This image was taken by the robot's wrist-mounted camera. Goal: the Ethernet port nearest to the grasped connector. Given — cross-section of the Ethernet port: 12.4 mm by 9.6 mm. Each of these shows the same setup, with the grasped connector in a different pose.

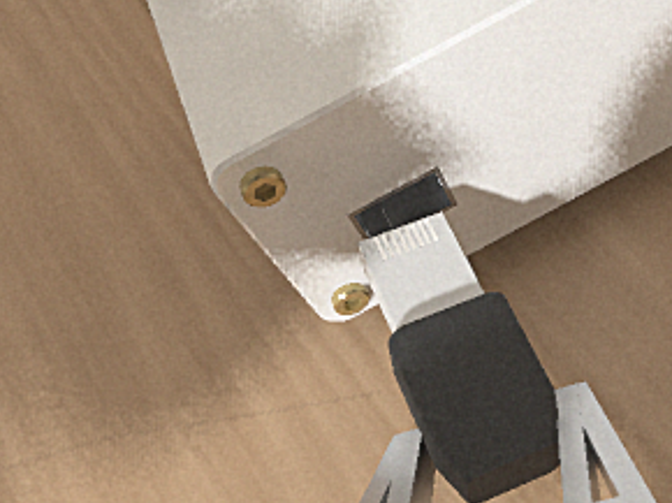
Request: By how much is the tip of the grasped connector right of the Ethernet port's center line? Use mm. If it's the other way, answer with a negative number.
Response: -2.1
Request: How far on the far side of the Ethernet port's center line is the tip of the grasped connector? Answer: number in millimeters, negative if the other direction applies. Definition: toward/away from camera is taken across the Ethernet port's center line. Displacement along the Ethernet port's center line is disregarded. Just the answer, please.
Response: -2.4
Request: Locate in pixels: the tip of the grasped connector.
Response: (401,240)
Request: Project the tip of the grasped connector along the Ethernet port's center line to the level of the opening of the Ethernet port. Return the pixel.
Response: (384,205)
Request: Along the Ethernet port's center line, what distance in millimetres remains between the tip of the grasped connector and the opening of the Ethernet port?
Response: 6.8 mm

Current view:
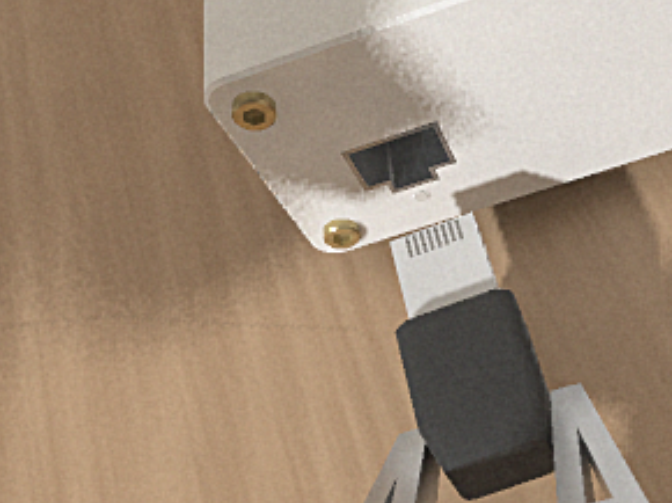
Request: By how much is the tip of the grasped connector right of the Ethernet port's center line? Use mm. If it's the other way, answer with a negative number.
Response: 3.3
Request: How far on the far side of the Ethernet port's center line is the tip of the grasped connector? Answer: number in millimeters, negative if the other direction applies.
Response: 4.2
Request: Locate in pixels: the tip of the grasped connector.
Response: (437,240)
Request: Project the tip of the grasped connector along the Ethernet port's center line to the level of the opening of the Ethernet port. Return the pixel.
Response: (426,174)
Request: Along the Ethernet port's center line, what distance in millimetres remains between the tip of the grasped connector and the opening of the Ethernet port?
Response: 11.9 mm

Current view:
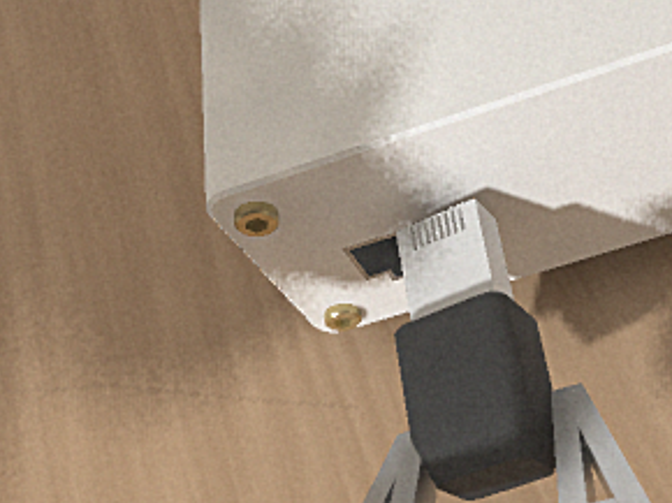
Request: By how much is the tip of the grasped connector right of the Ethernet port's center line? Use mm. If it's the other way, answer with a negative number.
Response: 6.6
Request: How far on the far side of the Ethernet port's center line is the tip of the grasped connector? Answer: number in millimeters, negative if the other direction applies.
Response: -7.3
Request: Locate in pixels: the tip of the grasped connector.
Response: (446,224)
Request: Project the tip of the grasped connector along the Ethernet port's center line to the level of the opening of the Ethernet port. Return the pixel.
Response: (443,211)
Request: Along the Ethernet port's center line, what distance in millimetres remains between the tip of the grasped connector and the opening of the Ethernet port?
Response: 2.2 mm

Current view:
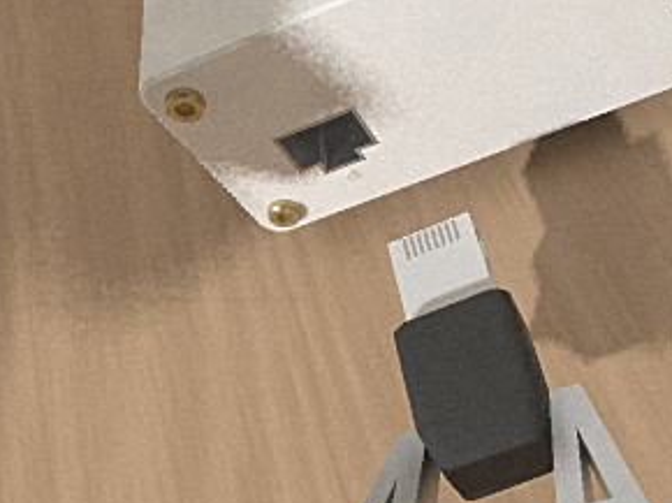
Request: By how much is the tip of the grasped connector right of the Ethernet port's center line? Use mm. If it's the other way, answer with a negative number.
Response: 13.7
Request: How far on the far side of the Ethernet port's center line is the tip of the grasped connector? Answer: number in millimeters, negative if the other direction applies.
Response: -5.2
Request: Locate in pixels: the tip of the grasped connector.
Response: (435,240)
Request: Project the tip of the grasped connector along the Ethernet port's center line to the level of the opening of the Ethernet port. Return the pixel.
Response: (413,106)
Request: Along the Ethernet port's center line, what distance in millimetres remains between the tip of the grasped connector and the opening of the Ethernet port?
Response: 25.5 mm

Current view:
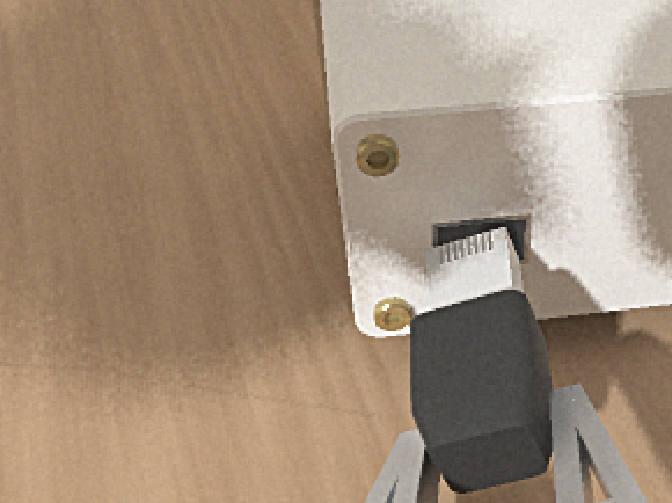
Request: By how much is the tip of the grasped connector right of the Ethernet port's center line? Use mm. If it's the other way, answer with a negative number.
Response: -1.6
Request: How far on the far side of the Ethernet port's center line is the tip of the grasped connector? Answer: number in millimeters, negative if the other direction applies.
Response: 0.2
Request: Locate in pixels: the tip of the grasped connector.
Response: (472,253)
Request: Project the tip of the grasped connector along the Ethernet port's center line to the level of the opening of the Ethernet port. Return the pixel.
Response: (471,247)
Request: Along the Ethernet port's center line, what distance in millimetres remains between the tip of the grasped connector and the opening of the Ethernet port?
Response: 1.5 mm

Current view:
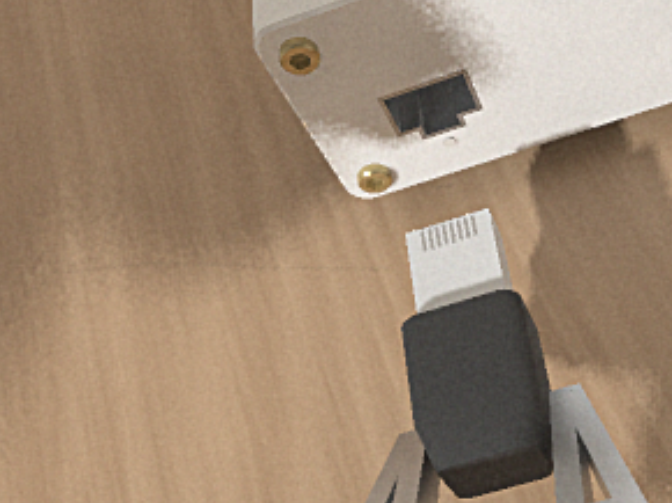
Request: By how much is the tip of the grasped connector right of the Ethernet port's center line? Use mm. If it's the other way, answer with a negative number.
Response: 0.0
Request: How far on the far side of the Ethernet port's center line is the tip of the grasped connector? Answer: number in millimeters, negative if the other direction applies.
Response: 0.0
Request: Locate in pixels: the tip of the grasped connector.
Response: (454,233)
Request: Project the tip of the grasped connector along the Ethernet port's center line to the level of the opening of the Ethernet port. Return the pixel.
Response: (430,103)
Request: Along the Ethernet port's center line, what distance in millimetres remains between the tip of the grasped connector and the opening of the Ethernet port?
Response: 24.9 mm

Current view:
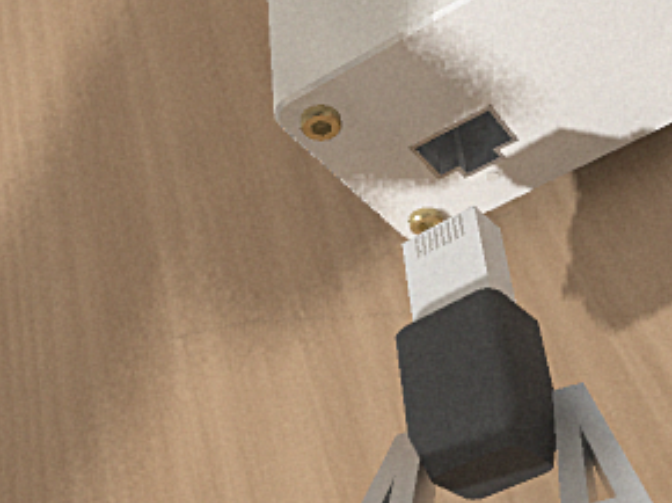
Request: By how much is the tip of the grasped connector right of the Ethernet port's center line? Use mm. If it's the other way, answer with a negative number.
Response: -4.1
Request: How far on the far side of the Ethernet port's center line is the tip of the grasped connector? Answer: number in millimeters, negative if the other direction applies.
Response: -1.5
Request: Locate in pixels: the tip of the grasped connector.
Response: (451,234)
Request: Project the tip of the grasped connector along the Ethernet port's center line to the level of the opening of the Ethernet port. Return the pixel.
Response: (434,141)
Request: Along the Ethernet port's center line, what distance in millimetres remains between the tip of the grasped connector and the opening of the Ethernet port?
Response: 17.3 mm
